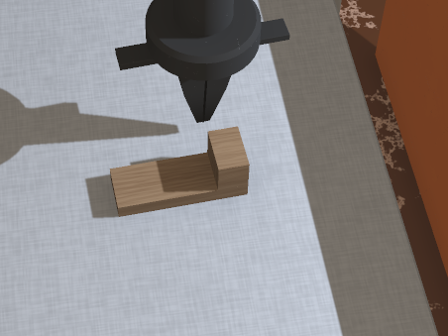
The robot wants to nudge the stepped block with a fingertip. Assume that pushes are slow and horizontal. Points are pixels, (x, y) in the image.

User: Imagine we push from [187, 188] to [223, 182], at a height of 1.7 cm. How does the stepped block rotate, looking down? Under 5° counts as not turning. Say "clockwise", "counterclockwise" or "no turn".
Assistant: counterclockwise

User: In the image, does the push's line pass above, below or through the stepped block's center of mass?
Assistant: Below it

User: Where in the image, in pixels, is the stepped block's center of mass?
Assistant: [195, 173]
